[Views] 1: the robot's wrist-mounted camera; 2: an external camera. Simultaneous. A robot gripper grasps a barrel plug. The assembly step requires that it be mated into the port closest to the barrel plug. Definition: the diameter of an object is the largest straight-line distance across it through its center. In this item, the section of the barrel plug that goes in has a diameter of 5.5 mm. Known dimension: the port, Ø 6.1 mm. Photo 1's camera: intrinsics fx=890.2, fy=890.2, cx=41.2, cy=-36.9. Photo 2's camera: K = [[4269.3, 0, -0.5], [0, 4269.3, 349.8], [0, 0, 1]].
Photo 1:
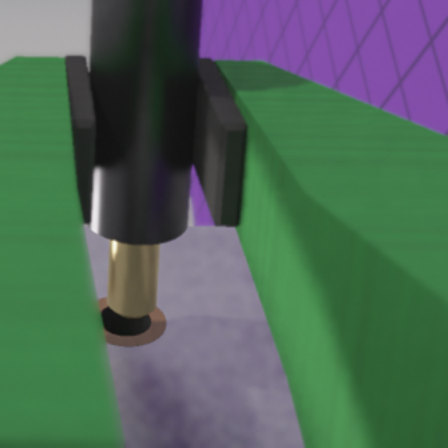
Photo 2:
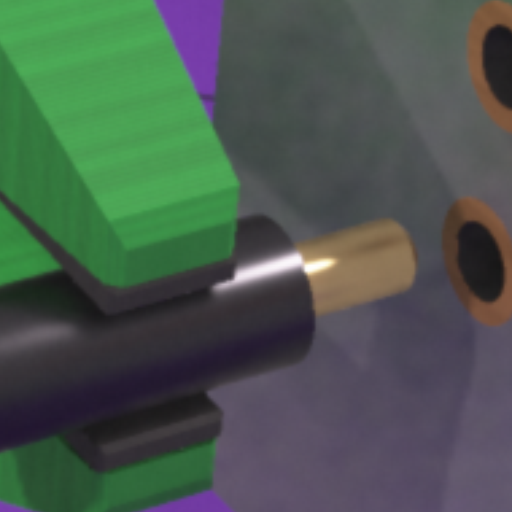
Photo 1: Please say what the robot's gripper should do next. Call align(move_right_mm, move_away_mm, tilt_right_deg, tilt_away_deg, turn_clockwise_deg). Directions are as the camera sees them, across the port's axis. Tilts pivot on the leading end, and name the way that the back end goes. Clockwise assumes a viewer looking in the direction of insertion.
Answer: align(-0.7, 3.7, -1, 1, 0)
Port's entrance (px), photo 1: (124,320)
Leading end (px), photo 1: (131,307)
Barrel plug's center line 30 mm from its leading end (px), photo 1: (144,48)
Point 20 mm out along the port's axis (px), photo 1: (129,159)
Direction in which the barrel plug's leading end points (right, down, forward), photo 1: [-0.02, 0.97, 0.24]
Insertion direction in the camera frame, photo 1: [-0.01, 0.97, 0.23]
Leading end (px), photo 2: (403,252)
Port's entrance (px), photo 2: (480,261)
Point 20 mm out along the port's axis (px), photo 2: (245,330)
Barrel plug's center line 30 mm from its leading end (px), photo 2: (38,357)
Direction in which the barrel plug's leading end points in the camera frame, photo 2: [0.88, -0.25, 0.41]
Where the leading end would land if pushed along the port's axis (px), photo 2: (450,238)
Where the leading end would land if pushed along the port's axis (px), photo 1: (130,340)
